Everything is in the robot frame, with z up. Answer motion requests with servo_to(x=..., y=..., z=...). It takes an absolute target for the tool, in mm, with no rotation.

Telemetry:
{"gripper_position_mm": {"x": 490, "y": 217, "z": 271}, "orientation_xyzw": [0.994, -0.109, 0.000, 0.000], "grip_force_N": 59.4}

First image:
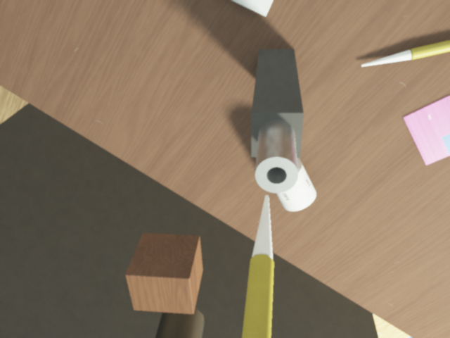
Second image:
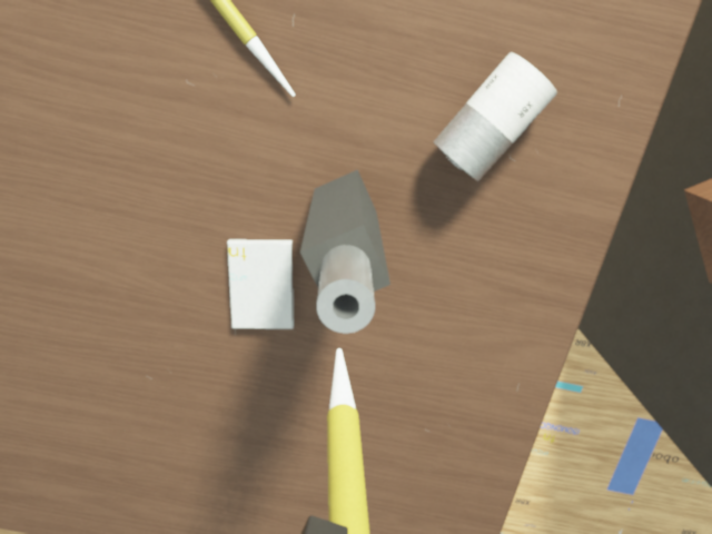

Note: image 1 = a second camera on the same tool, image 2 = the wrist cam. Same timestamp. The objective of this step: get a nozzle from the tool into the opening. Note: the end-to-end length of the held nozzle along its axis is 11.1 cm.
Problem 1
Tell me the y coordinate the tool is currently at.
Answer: 217
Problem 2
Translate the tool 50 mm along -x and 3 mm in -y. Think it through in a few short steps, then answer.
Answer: Now at {"x": 490, "y": 217, "z": 271}
Move by {"x": -50, "y": -3, "z": 0}
x: 490 - 50 = 440
y: 217 - 3 = 214
z: 271 + 0 = 271
So: servo_to(x=440, y=214, z=271)
